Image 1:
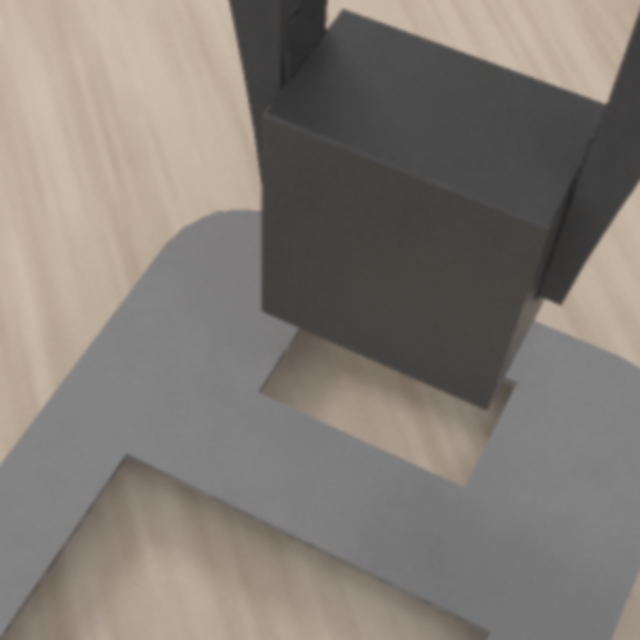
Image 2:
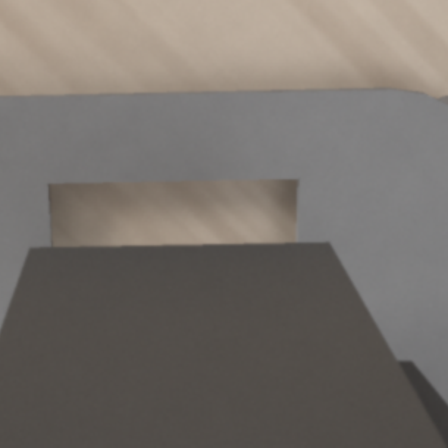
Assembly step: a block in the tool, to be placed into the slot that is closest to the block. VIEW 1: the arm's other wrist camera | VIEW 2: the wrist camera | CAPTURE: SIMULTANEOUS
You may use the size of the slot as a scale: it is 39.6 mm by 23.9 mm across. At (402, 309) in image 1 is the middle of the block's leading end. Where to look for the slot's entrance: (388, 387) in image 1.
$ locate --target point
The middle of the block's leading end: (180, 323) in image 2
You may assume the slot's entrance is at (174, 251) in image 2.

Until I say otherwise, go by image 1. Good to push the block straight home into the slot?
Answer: Yes. It's lined up and straight, so slide it straight in.
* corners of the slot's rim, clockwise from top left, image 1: (319, 296), (517, 382), (464, 487), (257, 392)
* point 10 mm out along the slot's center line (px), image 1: (393, 355)
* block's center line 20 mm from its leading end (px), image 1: (418, 224)
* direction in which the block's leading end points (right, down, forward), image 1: [0.00, 0.48, 0.88]
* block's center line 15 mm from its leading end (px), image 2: (185, 389)
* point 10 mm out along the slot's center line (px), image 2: (176, 279)
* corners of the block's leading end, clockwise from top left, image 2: (33, 248), (325, 243), (321, 396), (42, 399)
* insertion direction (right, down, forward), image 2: [0.02, -0.22, 0.98]
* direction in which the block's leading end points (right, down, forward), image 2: [0.02, -0.22, 0.98]
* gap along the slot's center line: 23 mm
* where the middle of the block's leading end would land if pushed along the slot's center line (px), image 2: (174, 252)
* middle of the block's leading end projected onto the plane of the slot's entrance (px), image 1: (387, 387)
